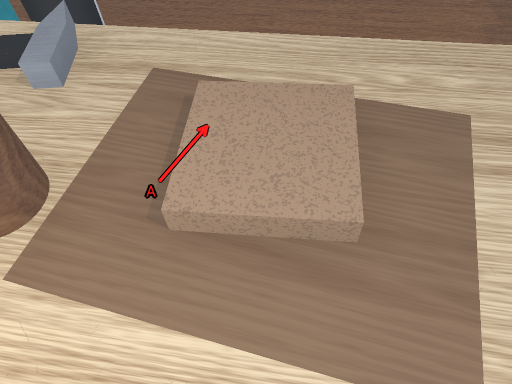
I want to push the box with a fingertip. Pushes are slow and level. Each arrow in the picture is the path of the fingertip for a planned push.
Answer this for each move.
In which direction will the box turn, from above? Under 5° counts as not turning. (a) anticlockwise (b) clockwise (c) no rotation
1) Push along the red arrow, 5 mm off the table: b
